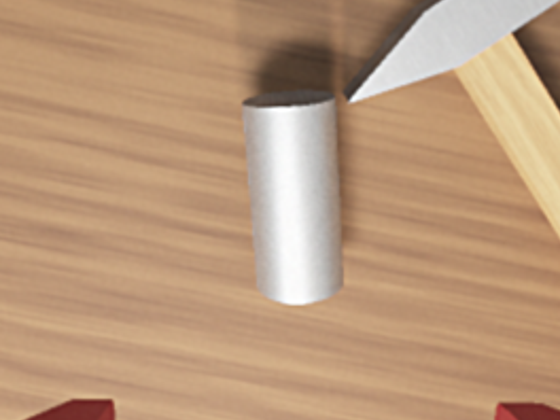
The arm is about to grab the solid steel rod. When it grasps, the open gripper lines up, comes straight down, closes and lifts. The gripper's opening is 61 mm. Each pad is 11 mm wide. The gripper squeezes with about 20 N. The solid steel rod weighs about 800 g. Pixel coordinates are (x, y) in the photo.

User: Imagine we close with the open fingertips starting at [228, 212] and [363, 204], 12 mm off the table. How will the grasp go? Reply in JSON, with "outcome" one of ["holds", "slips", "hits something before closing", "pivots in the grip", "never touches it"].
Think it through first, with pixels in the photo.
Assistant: Way in: clear.
The fingers overlap it by 28 mm from their tips.
Width at the pads: 39 mm
Once gripped, the pads press on it head-on.
Weight: about 800 g
Center of mass: [294, 194], 9 mm horizontally from the middle of where it's gripped
The pads can hold that.
Answer: {"outcome": "holds"}
